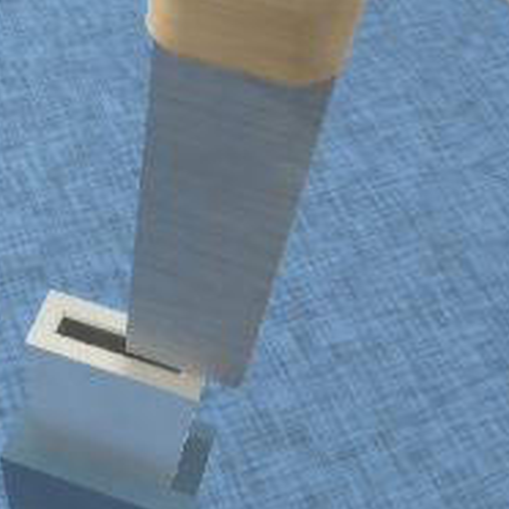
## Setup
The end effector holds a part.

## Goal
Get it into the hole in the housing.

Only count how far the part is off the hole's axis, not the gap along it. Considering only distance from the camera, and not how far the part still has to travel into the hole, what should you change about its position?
Move it farther from the camera
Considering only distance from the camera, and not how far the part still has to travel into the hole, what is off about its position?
It is too close to the camera
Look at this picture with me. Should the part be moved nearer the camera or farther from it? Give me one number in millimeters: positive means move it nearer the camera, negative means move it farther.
-3.2 mm
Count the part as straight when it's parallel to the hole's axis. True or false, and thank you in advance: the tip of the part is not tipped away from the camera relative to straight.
True
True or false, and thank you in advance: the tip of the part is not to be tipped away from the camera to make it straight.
False
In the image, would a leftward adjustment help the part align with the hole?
Yes
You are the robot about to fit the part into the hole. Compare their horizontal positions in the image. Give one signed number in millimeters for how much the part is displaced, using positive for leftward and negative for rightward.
-11.2 mm
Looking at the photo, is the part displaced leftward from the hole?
No
